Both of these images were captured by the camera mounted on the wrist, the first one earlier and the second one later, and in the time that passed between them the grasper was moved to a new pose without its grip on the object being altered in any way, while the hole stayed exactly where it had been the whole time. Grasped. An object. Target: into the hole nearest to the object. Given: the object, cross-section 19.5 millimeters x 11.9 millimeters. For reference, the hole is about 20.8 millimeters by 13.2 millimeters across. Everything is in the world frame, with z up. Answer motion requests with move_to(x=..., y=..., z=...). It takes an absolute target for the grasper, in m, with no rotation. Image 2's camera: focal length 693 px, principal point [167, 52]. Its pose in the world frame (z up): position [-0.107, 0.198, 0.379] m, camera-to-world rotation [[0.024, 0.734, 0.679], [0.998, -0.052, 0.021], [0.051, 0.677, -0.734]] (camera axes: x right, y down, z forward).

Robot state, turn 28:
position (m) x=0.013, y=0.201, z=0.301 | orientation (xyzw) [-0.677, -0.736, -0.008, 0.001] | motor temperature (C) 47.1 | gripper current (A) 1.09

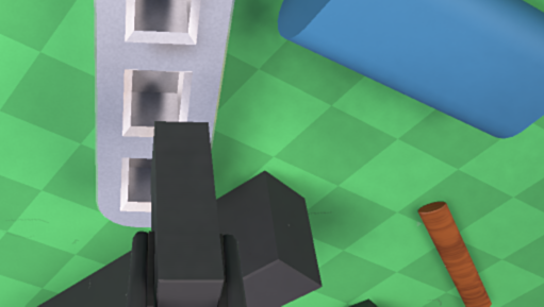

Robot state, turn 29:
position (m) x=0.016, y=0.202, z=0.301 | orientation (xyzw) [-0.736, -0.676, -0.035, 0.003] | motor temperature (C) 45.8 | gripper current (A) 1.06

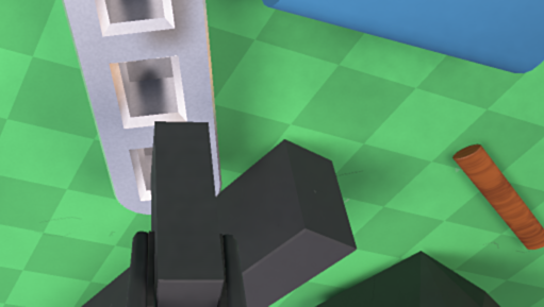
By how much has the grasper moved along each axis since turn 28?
x=0.003, y=0.001, z=0.000
